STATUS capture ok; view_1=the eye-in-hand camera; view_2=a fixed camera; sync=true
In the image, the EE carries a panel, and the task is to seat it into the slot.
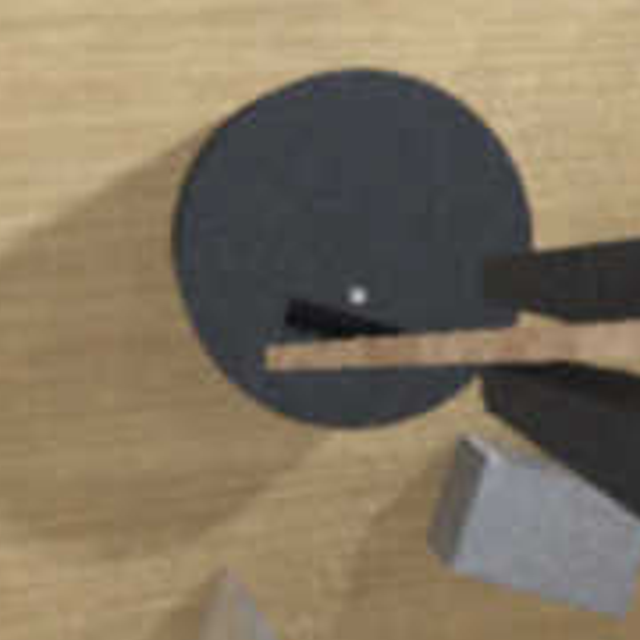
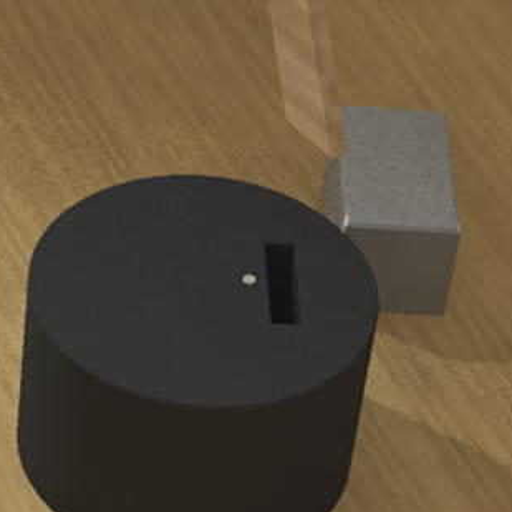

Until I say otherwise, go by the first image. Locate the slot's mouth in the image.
[345, 330]

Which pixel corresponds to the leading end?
[328, 353]

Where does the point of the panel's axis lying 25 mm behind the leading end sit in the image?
[425, 348]

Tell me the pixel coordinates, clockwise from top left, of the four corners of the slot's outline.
[291, 297], [408, 332], [399, 362], [281, 327]

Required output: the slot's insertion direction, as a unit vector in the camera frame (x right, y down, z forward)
[-0.28, 0.06, 0.96]

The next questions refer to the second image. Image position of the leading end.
[316, 137]

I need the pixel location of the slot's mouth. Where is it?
[283, 282]

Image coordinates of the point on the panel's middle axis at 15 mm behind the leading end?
[303, 46]

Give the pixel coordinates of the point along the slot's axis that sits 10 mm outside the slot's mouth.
[290, 235]

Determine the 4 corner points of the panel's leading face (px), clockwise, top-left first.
[287, 120], [303, 115], [347, 154], [331, 159]

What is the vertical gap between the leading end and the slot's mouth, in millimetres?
36.5 mm

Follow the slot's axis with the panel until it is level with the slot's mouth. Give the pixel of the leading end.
[288, 316]

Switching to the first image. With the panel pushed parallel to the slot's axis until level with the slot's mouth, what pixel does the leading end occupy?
[295, 318]

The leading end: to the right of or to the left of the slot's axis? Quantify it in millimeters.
left, 7.9 mm

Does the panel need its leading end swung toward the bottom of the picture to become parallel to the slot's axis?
no

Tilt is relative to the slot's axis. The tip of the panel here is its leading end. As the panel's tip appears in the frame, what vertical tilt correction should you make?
Tip tilted up

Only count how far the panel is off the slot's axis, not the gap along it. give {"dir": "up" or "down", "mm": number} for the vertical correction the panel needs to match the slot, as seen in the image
{"dir": "down", "mm": 2.2}

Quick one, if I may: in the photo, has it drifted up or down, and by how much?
Up, 2.2 mm

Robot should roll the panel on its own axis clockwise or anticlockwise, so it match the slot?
clockwise

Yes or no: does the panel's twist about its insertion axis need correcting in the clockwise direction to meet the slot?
Yes

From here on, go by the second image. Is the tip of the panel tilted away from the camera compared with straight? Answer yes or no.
no

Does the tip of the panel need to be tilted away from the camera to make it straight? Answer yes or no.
yes
